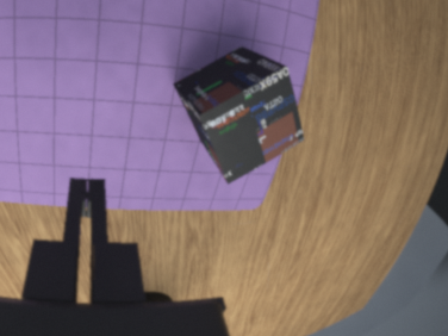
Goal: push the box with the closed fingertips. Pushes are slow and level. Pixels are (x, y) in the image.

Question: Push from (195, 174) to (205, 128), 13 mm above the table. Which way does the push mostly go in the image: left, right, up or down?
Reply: up

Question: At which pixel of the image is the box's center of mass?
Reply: (237, 109)

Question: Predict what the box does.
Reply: It slides, and turns clockwise by about 15° (seen from above).
